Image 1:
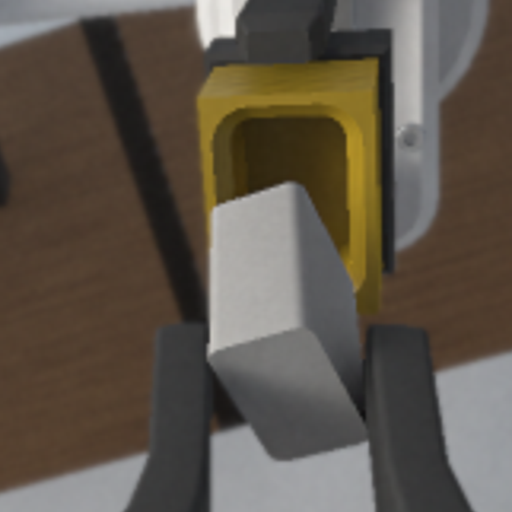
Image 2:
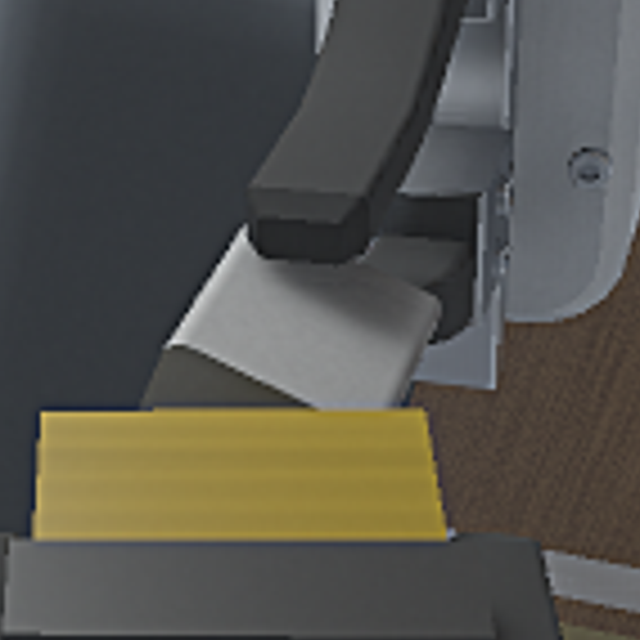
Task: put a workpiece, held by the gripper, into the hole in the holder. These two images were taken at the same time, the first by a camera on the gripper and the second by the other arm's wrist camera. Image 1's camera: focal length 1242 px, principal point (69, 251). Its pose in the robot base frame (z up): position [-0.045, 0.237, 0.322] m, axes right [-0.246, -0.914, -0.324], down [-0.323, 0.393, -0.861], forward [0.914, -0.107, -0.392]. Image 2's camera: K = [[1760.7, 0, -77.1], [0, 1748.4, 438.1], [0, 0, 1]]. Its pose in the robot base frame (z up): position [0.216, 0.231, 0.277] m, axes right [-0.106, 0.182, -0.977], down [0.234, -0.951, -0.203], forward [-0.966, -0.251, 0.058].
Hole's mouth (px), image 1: (289, 207)
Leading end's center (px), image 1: (284, 252)
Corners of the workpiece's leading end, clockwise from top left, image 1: (206, 209), (300, 178), (358, 293), (269, 318)
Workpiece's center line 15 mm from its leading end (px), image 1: (288, 350)
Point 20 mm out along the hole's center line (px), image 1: (270, 277)
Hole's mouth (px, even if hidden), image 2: (226, 505)
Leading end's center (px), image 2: (252, 437)
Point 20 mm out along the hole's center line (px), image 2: (218, 340)
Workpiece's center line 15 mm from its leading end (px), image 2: (304, 340)
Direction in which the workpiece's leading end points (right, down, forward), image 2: [-0.43, 0.56, -0.71]
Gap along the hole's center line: 7.9 mm
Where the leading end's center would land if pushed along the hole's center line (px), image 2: (257, 506)
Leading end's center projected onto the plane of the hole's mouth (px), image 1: (290, 226)
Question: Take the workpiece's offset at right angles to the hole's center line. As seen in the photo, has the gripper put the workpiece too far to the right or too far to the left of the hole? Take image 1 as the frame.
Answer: It has put it too far to the right.
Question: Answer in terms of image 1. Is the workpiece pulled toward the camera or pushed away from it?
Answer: pushed
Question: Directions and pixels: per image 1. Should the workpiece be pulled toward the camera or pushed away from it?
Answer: pulled
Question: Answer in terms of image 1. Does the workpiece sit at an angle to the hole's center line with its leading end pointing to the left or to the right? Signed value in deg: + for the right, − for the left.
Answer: -12
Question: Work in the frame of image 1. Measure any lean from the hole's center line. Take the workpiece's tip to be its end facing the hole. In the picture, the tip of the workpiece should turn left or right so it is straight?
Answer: right
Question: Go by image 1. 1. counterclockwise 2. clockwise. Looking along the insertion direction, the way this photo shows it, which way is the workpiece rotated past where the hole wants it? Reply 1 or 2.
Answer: 1
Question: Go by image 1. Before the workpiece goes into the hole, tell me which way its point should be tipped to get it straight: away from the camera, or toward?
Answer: Away
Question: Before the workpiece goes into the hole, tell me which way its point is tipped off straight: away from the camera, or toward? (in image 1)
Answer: Toward
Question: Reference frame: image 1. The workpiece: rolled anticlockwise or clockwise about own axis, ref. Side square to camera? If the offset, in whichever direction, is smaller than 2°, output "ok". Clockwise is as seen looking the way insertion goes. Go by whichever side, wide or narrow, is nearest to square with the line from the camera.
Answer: Anticlockwise
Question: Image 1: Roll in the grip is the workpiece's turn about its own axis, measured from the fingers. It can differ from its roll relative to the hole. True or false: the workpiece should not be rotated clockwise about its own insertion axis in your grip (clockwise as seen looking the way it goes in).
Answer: False
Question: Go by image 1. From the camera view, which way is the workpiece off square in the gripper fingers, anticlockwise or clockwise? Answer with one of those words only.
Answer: anticlockwise
